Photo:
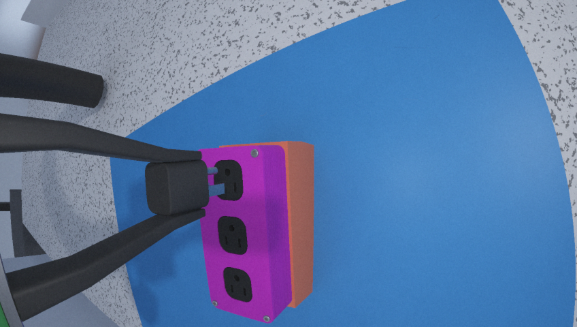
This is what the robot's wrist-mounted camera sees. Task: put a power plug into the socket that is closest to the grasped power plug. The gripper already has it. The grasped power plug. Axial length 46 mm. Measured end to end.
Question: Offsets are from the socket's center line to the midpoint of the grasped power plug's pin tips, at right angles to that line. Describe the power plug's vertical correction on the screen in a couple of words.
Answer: Move it down

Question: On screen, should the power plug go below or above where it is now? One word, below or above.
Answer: below

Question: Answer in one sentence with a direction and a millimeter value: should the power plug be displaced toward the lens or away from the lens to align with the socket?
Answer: It should be displaced 13.2 mm away from the lens.

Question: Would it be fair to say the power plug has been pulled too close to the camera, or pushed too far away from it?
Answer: pulled

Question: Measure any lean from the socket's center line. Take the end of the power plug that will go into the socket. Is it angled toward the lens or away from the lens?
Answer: Toward the lens

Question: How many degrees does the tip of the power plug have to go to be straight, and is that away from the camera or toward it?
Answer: 2°, away from the camera
